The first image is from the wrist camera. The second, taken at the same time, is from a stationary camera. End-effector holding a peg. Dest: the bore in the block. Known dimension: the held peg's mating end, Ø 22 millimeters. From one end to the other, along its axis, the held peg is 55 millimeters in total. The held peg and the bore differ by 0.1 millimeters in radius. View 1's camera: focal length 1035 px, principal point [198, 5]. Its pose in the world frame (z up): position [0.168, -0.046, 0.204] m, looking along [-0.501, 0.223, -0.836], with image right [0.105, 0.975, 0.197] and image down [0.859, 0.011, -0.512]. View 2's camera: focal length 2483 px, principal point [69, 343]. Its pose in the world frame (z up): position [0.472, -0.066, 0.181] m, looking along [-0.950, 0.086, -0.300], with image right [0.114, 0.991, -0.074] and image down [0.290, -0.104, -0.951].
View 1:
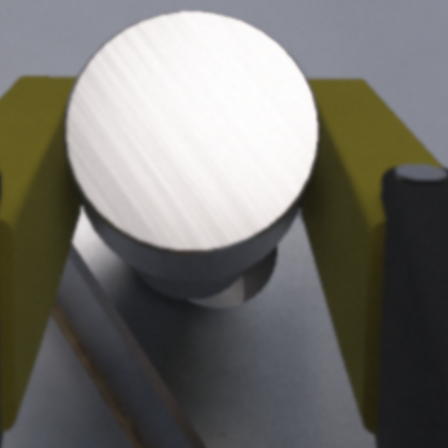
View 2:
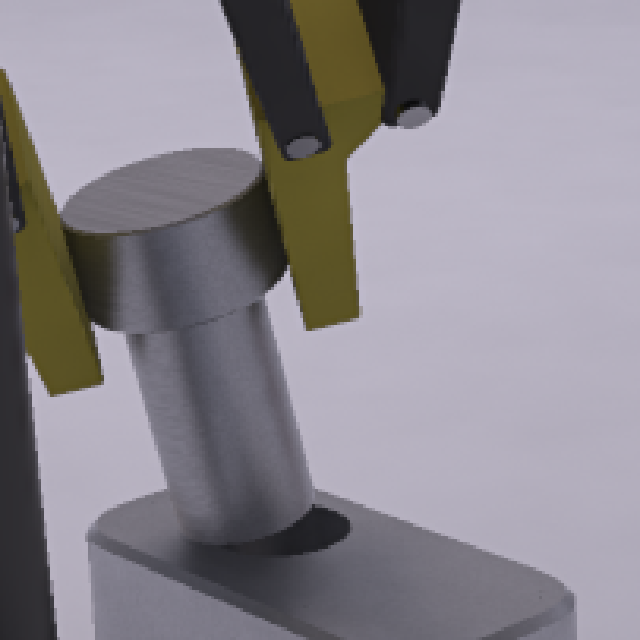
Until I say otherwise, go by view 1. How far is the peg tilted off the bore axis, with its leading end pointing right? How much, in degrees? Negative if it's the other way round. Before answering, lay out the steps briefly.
Leading end at [190, 233]
50 mm back along its center line: [191, 137]
If it were straight, that would be at [265, 105]
The difference has a component of 72.4 px left
At about 7.71 px/mm, that's 72.4 / 7.71 = 9.4 mm
Its upper end leans asin(9.4 / 50) = 11° that way, so its leading end points right
Final answer: 11

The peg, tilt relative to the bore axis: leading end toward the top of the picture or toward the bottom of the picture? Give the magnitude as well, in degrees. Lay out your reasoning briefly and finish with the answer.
Leading end at [190, 233]
50 mm back along its center line: [191, 137]
If it were straight, that would be at [265, 105]
The difference has a component of 34.7 px toward the bottom of the picture
At about 7.18 px/mm, that's 34.7 / 7.18 = 4.8 mm
Its upper end leans asin(4.8 / 50) = 6° that way, so its leading end points toward the top of the picture
Final answer: Up, 6 degrees

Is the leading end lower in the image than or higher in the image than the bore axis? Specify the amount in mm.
Higher, 0.1 mm
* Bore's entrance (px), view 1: [215, 243]
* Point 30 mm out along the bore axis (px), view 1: [258, 178]
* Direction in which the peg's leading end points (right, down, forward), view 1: [-0.01, 0.44, 0.90]
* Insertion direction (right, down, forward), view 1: [-0.20, 0.51, 0.84]
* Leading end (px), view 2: [246, 508]
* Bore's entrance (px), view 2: [279, 529]
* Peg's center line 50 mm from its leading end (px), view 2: [168, 218]
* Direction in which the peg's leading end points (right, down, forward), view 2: [0.26, 0.89, 0.38]
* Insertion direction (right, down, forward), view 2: [0.07, 0.95, 0.30]
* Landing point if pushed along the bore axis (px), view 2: [247, 531]
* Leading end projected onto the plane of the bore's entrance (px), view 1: [186, 240]

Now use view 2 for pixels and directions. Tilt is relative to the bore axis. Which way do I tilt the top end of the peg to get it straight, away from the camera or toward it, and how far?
Away from the camera, 6 degrees

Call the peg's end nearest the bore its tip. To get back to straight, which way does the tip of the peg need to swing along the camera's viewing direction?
Toward the camera
